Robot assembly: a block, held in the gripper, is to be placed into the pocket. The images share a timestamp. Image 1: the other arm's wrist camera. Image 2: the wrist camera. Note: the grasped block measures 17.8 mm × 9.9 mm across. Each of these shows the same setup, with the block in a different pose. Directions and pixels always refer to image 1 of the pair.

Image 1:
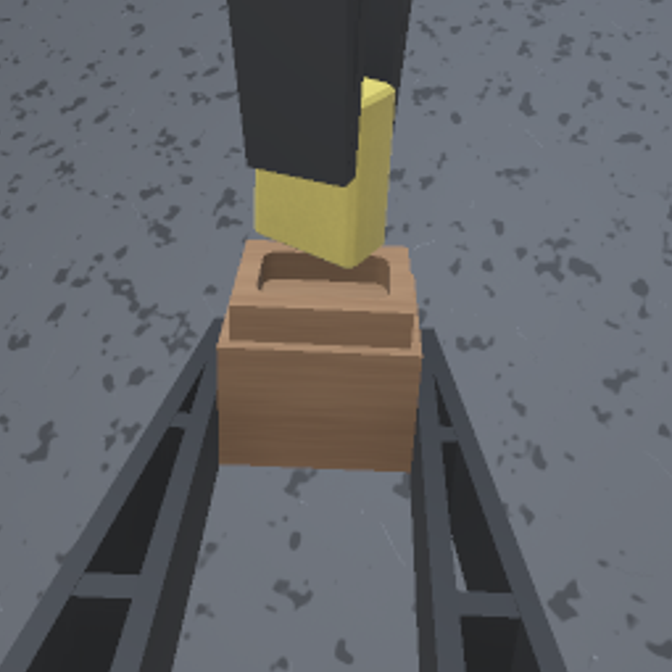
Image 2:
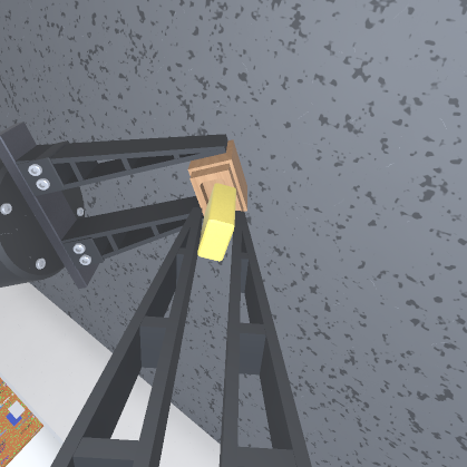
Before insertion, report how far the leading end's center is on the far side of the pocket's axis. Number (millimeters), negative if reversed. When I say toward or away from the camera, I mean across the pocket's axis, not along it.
+2.2
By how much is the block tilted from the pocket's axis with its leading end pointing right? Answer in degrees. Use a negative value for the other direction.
0
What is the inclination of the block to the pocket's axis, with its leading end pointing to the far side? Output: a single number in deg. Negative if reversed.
0
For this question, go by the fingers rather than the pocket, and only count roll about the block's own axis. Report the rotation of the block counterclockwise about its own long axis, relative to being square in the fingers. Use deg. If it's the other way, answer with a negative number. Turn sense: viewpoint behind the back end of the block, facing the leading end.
-12

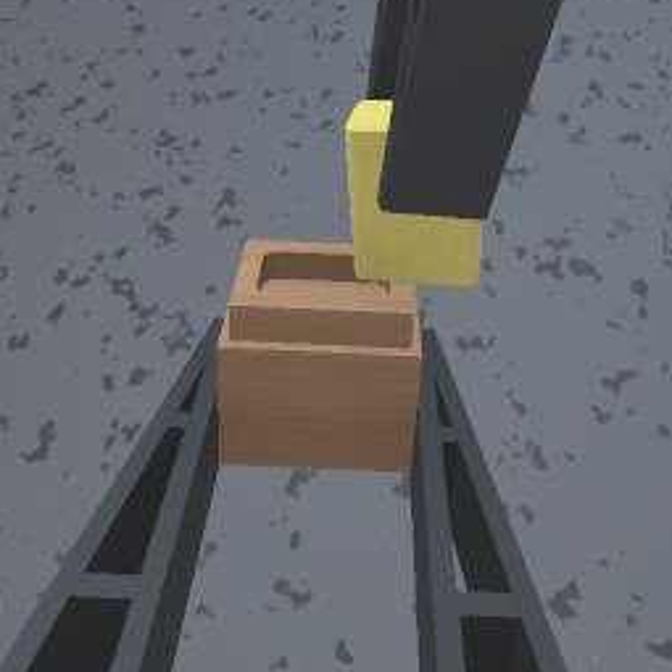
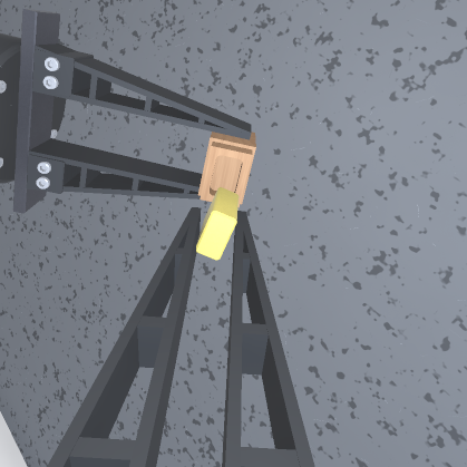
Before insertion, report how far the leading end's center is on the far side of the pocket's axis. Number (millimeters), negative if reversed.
+1.8
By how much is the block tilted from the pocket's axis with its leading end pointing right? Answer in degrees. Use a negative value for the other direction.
+6
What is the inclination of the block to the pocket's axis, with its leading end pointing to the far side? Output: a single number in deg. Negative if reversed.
+2
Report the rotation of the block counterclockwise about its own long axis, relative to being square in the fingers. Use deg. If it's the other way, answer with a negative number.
-19

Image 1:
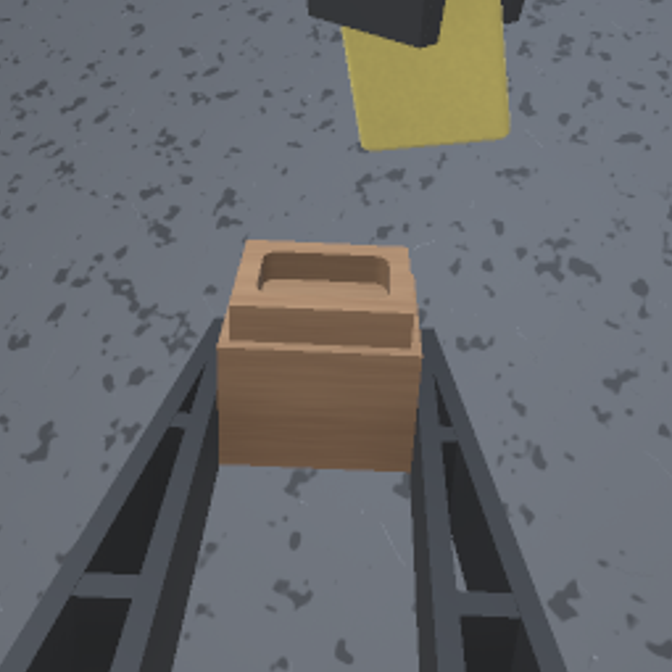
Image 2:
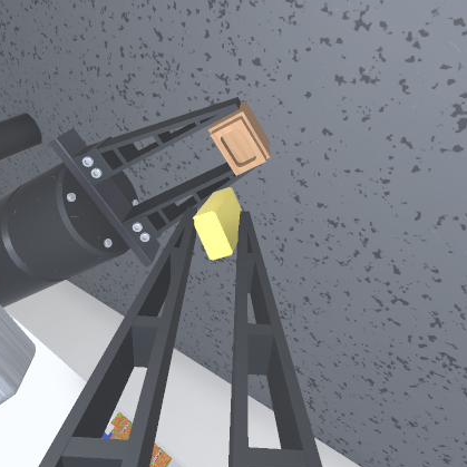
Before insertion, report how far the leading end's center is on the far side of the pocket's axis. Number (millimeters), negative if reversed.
-8.8
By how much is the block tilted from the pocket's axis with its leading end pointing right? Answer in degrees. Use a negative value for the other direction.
+11
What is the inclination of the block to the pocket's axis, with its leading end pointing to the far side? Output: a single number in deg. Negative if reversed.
+4
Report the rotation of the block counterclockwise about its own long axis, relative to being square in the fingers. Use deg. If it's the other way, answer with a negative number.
+29

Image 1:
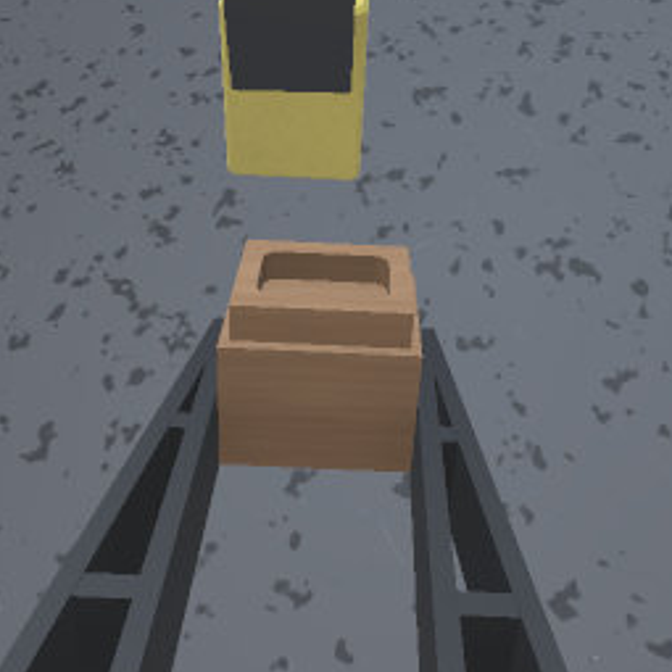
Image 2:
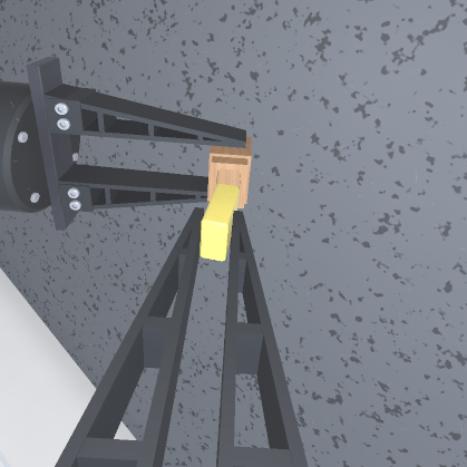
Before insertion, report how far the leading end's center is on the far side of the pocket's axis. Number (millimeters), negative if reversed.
+0.5
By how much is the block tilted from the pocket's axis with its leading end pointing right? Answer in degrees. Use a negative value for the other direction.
+1
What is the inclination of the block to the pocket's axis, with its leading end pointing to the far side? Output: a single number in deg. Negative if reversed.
+8
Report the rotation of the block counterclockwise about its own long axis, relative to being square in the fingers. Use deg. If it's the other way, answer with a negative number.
0
